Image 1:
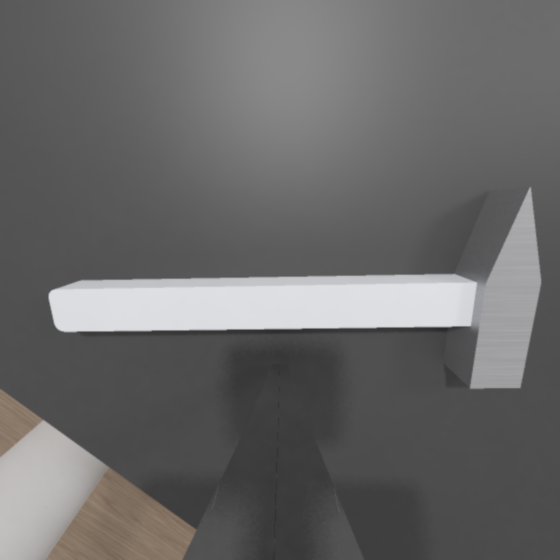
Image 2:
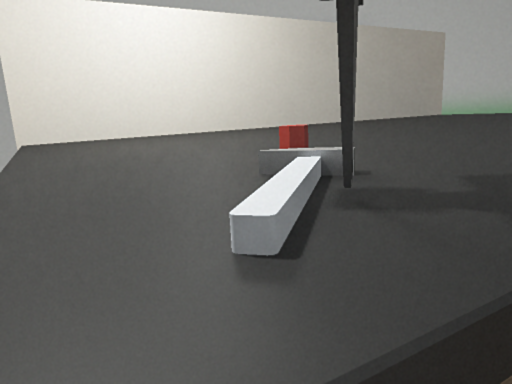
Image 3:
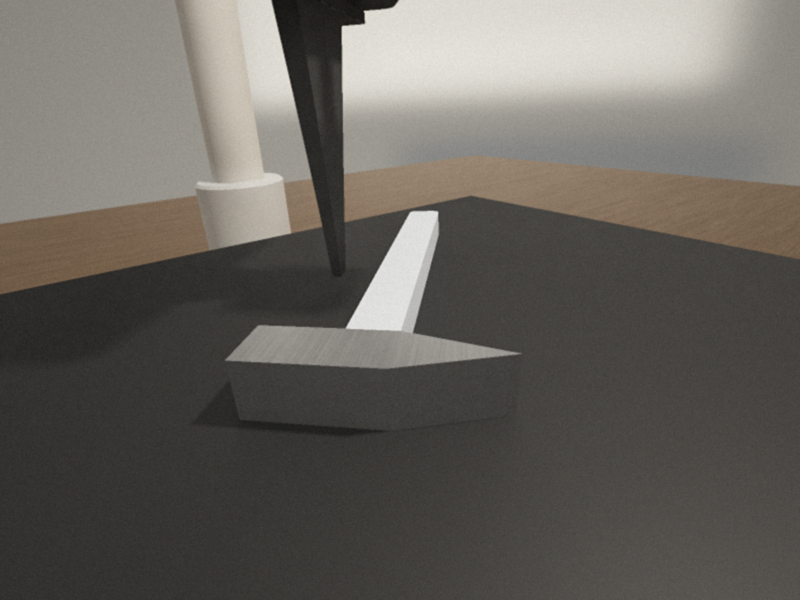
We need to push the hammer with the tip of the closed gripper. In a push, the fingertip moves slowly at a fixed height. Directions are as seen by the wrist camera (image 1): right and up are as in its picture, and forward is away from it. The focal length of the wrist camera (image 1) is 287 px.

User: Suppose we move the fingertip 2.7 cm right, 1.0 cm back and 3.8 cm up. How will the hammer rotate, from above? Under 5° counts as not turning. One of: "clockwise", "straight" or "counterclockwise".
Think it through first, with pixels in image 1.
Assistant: The push goes from [280, 367] to [338, 292].
In image 1, it goes mostly up.
The center of mass is at [460, 306]. Projected to the push's height, it's at [455, 303].
The push's line passes left of the center of mass.
Pushing up, left of the center of mass, turns it clockwise.
Answer: clockwise
